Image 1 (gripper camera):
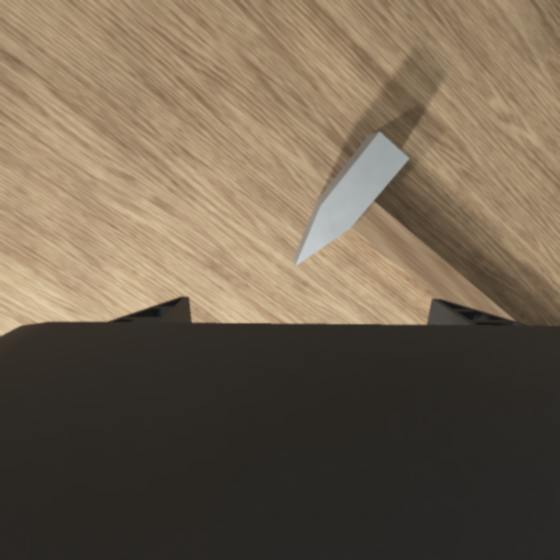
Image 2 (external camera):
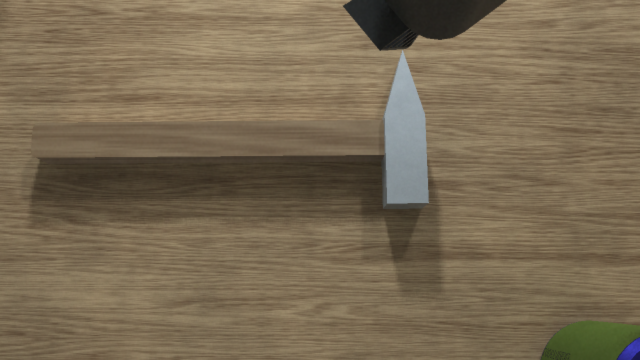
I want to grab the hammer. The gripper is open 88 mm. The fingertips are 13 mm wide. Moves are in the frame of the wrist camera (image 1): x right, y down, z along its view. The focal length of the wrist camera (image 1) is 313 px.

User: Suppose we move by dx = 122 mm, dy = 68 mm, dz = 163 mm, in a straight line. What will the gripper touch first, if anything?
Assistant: Nothing

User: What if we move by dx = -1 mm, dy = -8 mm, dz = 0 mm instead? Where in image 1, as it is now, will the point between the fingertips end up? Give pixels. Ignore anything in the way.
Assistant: (305, 292)

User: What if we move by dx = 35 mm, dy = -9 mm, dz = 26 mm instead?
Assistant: (381, 287)

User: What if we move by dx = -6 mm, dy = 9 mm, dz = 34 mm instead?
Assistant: (290, 323)

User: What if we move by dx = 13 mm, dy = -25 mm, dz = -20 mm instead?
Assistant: (356, 239)

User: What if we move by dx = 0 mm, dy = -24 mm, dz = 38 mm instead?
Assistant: (302, 256)

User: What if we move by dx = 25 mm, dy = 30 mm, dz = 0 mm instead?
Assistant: (376, 393)

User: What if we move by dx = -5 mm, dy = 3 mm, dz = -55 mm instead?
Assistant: (310, 360)
